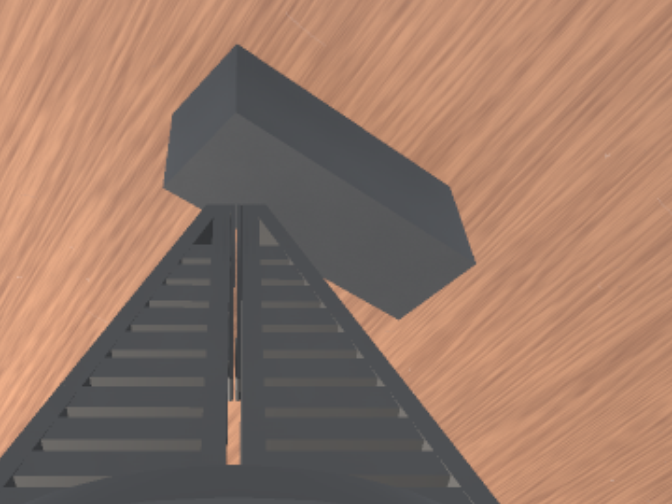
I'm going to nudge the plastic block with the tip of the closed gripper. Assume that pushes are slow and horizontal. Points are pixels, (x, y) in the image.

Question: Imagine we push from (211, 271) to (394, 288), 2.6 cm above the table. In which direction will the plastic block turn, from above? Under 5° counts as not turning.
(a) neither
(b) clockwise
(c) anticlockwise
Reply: c
